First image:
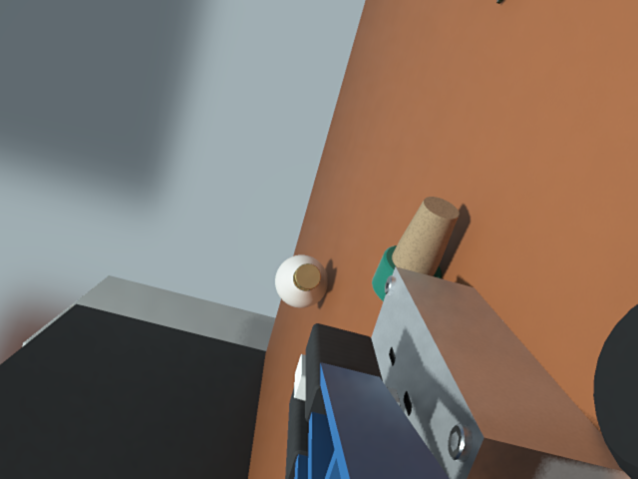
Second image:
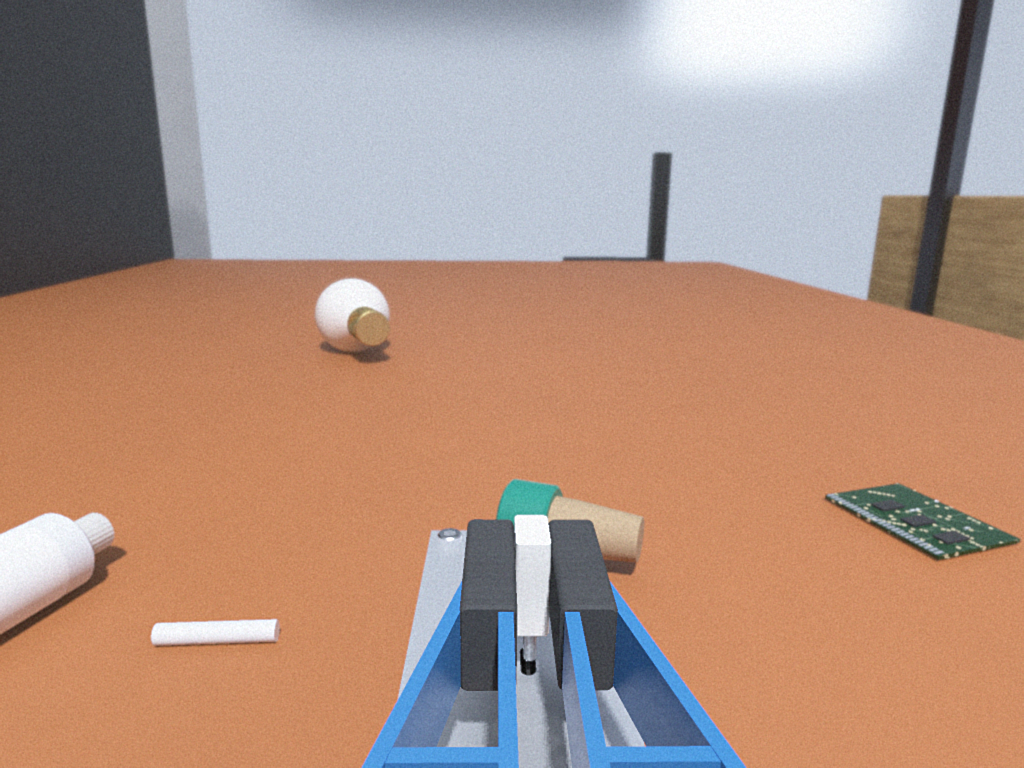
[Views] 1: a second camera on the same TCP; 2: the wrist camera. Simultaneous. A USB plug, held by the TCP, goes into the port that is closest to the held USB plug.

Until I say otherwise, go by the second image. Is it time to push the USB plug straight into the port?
Yes. It's lined up and straight, so slide it straight in.
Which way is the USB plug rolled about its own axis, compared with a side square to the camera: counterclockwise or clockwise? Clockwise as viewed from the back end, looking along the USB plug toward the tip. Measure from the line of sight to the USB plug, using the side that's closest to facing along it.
Counterclockwise
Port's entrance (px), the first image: [407, 403]
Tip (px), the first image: [397, 399]
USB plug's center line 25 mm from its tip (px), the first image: [304, 376]
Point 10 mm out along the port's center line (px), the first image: [370, 394]
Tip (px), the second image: [529, 648]
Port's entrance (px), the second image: [527, 660]
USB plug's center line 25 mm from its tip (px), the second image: [532, 536]
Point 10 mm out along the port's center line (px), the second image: [528, 617]
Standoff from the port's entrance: 3 mm
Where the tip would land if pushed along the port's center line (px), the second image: [529, 660]
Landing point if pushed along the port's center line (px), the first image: [407, 402]
